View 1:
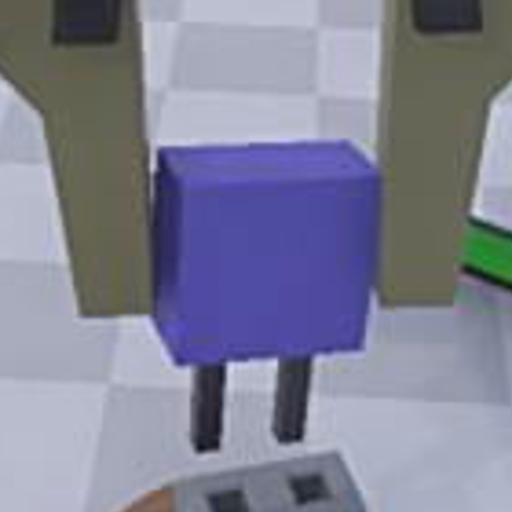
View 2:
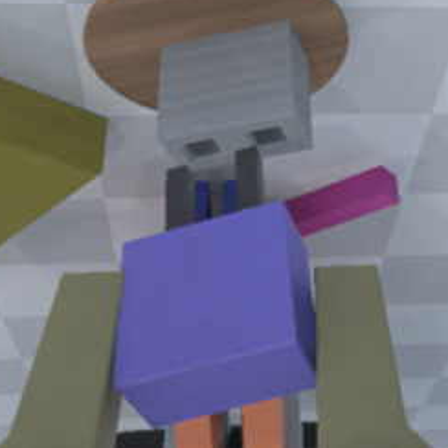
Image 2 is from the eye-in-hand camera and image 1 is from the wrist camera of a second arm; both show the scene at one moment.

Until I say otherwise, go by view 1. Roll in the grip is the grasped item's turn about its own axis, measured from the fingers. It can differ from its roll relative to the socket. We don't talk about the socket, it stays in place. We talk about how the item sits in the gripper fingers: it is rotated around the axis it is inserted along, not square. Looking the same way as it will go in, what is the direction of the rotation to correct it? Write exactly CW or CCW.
CW
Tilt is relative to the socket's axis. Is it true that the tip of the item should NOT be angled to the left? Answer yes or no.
yes
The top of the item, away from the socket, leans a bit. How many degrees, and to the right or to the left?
2° to the right
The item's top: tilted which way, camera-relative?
Away from the camera.
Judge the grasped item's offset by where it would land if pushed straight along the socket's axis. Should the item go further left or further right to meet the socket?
right
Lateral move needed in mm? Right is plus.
4 mm
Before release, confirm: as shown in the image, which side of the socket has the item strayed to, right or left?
Left
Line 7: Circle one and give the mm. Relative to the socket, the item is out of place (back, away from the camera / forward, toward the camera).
Back, away from the camera, 4 mm
